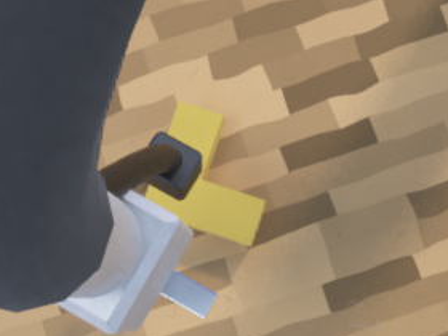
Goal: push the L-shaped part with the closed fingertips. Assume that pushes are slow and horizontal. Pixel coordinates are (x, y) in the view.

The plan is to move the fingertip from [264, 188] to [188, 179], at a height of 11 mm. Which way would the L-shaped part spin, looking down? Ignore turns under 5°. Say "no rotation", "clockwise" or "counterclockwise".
no rotation
